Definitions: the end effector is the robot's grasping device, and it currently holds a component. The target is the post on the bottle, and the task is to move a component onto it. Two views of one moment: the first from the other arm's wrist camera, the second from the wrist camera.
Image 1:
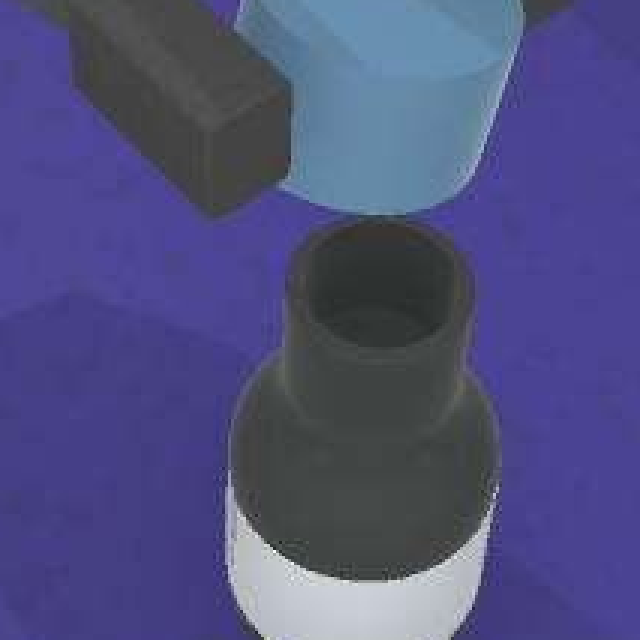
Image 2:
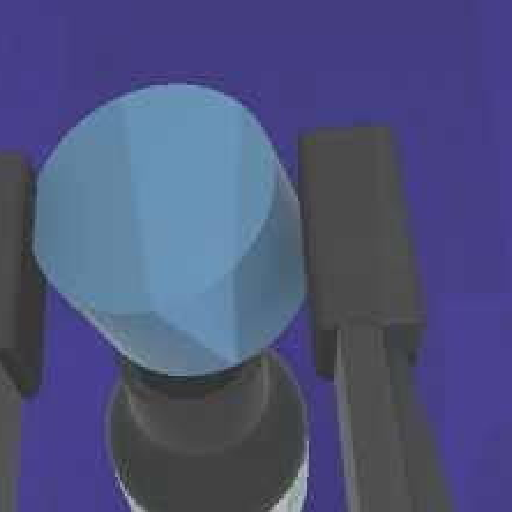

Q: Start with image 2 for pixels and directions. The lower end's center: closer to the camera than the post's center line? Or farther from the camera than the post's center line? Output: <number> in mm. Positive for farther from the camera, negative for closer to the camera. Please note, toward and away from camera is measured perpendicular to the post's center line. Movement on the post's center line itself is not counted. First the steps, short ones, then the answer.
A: Image 2: lower end at [200, 265], post at [188, 339]
Image 1: lower end at [349, 125], post at [380, 283]
Let g be the gap along the axis, d the offset away from image 2's camera, and s the offset to the right in image 2
s ≈ 3.5 mm
In image 2 it looks 8.7 mm out along the axis: 0.42 g + 0.91 d - 0.02 s = 8.7
In image 1 it looks 16.7 mm out along the axis: 0.6 g - 0.48 d - 0.65 s = 16.7
Solving: g = 28.7 mm, d = -3.6 mm
=> -3.6
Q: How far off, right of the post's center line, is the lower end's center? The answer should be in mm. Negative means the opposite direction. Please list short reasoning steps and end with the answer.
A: Lower end at [200, 265], post at [188, 339]
Gap along the axis ≈ 28.8 mm
Pushed straight on, it lands at [216, 357]
Its miss has a component of 23.6 px right
Scale that way ≈ 6.72 px/mm
Offset = 23.6 / 6.72 = 3.5 mm
=> 3.5
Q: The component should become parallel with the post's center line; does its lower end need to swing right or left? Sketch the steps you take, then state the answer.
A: Lower end at [200, 265]
10 mm back along its center line: [174, 228]
If it were straight, that would be at [194, 224]
The difference has a component of 20.3 px left
At about 8.52 px/mm, that's 20.3 / 8.52 = 2.4 mm
Its tail end leans asin(2.4 / 10) = 14° that way, so its lower end points right
=> Left
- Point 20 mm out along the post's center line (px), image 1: [390, 176]
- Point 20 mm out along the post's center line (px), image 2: [175, 277]
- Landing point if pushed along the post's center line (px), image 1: [337, 283]
